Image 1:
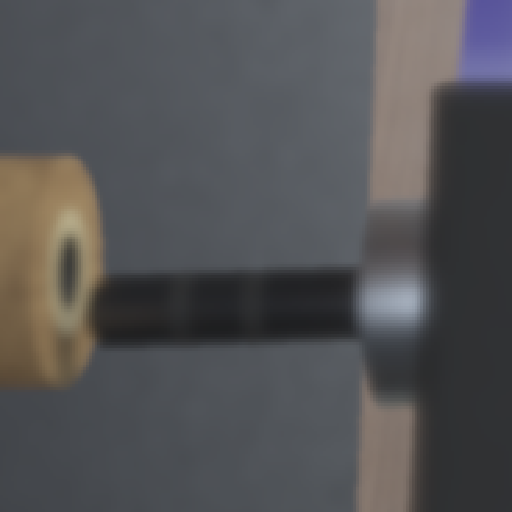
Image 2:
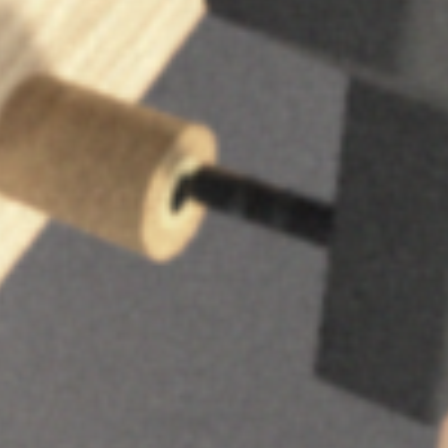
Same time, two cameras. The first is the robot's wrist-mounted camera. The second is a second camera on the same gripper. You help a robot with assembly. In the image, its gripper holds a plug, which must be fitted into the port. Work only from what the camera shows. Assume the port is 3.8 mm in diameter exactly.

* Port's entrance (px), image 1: (68, 271)
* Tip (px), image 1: (94, 311)
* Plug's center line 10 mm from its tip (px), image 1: (297, 305)
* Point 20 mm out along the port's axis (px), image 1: (479, 265)
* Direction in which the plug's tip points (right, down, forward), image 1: [-1.00, 0.05, 0.08]
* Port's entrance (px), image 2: (180, 193)
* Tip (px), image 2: (193, 180)
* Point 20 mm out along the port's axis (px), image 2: (405, 279)
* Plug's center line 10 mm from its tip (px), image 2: (308, 219)
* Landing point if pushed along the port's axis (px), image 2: (178, 175)
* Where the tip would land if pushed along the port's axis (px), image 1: (66, 312)
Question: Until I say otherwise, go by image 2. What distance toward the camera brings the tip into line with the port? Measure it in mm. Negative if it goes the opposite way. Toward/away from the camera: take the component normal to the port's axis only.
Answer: -1.5
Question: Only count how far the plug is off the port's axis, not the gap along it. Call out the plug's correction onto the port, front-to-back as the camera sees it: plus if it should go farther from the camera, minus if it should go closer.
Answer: +1.5 mm
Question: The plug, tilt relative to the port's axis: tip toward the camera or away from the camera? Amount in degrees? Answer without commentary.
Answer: 3 degrees toward
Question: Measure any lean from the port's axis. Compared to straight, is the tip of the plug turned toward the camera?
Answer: Yes
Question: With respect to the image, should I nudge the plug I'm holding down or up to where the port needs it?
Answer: down
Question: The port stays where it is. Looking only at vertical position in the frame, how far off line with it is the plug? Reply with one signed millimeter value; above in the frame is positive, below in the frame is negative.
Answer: +1.3 mm
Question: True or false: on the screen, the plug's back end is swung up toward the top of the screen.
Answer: True
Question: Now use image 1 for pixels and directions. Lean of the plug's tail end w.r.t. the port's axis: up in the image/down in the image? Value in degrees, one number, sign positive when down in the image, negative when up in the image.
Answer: -1
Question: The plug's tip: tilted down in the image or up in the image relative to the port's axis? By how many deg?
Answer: 1 degree down
